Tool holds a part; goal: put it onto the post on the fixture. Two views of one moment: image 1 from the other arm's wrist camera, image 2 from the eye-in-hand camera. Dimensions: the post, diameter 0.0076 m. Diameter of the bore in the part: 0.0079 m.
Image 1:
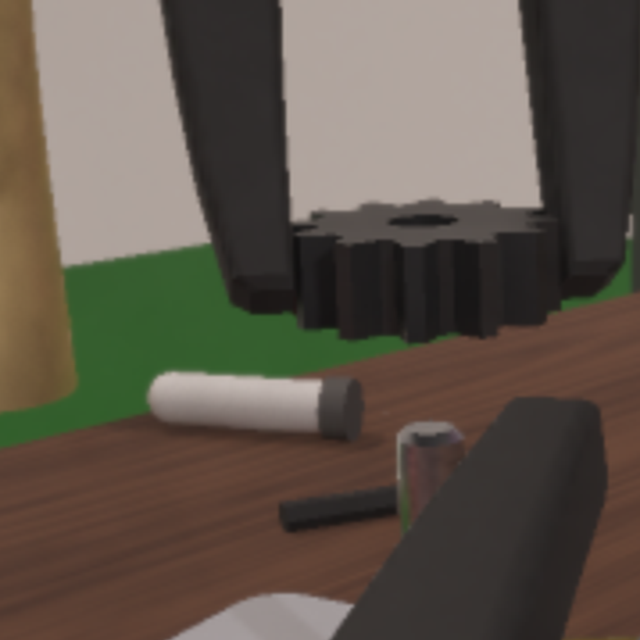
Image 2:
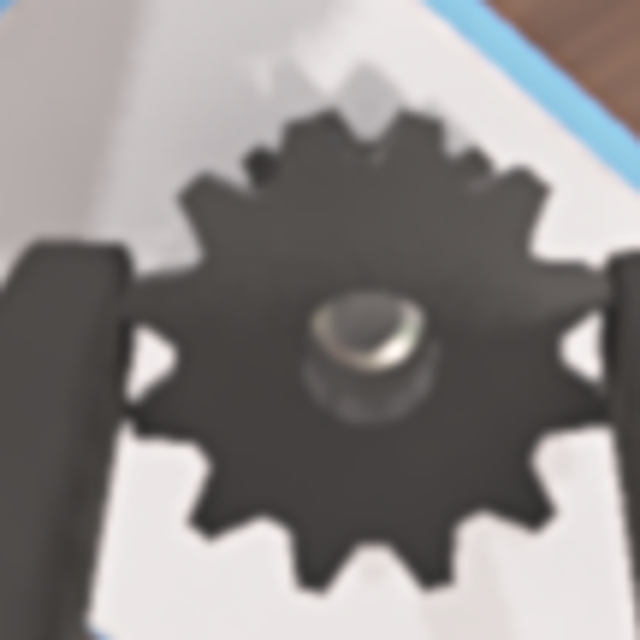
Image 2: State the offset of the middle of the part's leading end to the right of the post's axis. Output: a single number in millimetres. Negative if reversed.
0.0
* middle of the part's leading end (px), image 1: (425, 311)
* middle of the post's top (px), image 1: (429, 427)
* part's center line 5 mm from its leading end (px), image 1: (424, 266)
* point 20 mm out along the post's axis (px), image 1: (424, 247)
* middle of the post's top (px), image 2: (366, 316)
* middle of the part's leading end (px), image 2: (366, 339)
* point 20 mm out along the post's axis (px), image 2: (365, 354)
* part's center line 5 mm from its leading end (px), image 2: (367, 348)
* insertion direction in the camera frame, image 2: [-0.01, 0.04, 1.00]
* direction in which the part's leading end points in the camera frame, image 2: [-0.03, 0.06, 1.00]
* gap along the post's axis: 13.0 mm
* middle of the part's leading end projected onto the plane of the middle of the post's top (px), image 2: (366, 316)
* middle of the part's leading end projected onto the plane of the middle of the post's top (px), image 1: (429, 427)
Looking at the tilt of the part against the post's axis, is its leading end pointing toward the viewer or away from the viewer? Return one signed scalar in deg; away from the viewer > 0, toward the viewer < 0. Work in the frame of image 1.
1
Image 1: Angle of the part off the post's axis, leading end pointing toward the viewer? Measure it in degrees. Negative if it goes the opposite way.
-1
